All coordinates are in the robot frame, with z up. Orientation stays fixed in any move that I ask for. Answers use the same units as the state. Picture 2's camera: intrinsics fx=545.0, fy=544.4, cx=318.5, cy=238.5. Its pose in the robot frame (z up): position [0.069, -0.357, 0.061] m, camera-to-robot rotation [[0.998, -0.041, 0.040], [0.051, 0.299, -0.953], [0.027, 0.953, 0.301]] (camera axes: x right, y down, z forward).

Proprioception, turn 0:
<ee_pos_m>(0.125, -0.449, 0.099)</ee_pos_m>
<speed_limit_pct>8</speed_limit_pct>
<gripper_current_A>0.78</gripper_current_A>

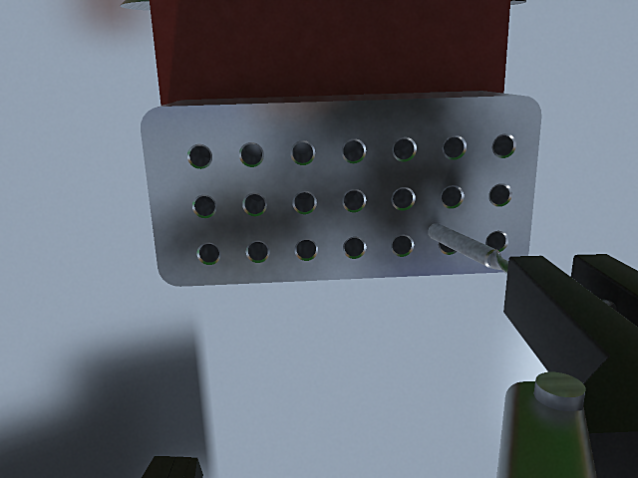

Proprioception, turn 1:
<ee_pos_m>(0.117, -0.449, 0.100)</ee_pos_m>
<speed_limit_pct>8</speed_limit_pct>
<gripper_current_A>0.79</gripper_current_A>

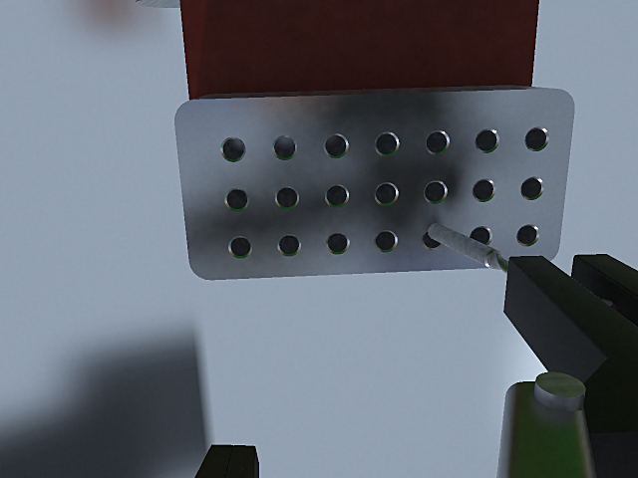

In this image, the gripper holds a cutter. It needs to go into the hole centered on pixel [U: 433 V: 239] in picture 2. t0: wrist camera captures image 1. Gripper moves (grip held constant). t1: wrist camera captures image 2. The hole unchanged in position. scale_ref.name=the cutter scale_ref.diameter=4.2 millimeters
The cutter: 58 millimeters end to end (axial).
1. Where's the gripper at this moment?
(0.117, -0.449, 0.100)
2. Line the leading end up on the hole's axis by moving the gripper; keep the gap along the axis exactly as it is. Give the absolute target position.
(0.117, -0.449, 0.103)
